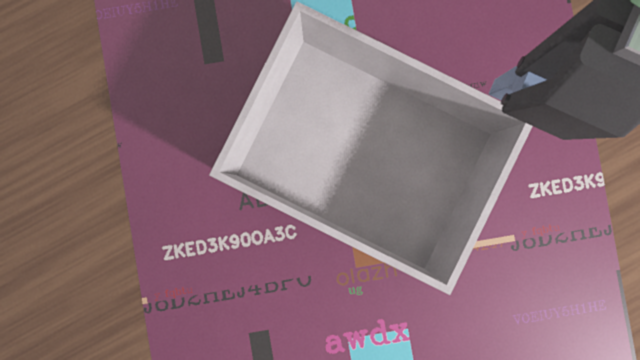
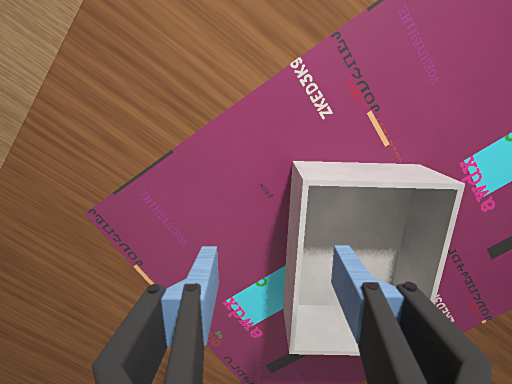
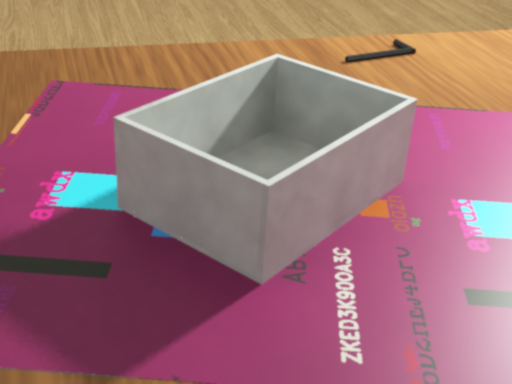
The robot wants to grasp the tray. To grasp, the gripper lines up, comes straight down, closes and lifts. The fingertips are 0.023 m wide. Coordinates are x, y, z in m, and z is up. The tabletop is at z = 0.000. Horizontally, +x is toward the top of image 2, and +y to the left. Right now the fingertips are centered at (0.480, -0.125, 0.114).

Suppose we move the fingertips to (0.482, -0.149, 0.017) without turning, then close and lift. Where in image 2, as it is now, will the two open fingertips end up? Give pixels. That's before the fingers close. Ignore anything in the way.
(259, 201) and (331, 200)

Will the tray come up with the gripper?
Yes

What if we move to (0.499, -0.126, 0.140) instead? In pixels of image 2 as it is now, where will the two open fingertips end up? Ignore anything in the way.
(210, 261) and (352, 260)
